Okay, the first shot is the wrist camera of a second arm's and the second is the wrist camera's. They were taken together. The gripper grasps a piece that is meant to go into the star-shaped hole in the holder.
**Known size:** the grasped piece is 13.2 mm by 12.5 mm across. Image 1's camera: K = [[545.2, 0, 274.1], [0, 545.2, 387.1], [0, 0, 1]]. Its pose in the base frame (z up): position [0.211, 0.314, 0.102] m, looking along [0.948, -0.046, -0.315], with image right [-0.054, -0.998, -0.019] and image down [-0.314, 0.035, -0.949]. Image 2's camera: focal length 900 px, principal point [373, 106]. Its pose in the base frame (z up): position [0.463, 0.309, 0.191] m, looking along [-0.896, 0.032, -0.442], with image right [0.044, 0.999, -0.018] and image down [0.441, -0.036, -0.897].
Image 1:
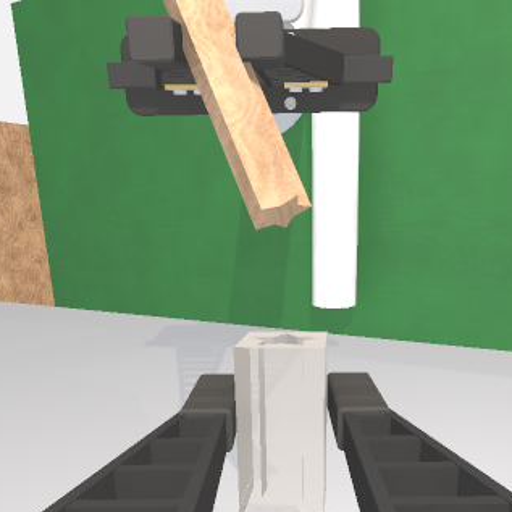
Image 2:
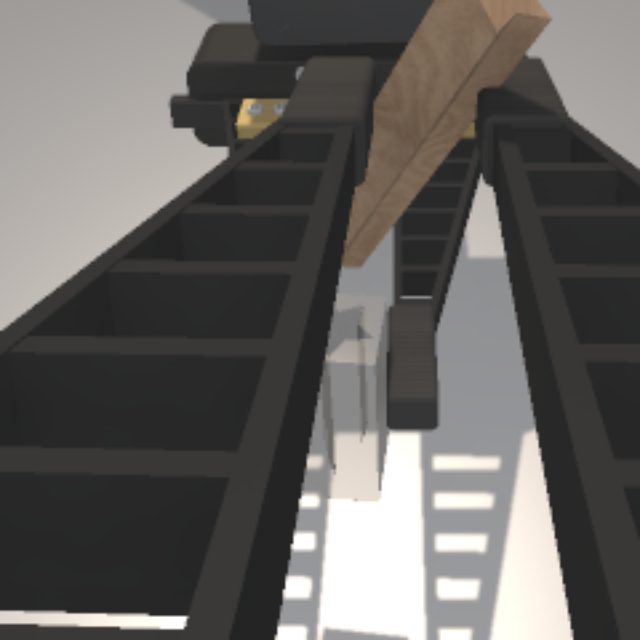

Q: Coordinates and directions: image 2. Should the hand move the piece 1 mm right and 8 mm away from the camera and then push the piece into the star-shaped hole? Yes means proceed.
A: No. Swing the piece's tail end 18 deg left and 27 deg away from the camera, pivoting on its tip. Roll it 5 deg clockwise, as seen from its tail end. Then make that move, and slide it straight in.
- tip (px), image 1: [282, 214]
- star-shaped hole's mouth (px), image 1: [283, 339]
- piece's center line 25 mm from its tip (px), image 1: [242, 116]
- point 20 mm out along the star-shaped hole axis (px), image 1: [282, 241]
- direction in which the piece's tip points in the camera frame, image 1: [0.36, 0.92, -0.17]
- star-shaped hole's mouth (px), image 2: [335, 325]
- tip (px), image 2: [326, 247]
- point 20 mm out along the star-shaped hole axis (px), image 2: [331, 244]
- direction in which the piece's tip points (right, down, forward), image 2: [-0.32, 0.54, 0.77]
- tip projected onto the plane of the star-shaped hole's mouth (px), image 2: [332, 356]
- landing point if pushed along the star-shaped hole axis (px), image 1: [284, 332]
